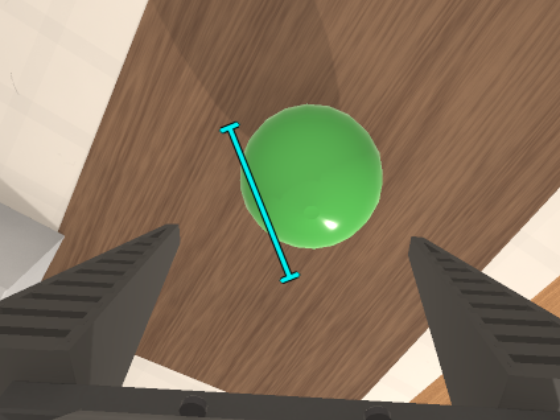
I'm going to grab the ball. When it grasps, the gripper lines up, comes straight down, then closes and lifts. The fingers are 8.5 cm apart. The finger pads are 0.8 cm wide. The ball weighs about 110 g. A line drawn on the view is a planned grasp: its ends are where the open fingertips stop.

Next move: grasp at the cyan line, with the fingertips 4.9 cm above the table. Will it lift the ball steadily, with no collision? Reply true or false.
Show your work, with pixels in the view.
Open fingertips: (229, 127) and (289, 277)
Way in: clear.
The fingers overlap it by 1.4 cm from their tips.
They meet a corner or a slope.
That's too steep for friction to hold.
Answer: false
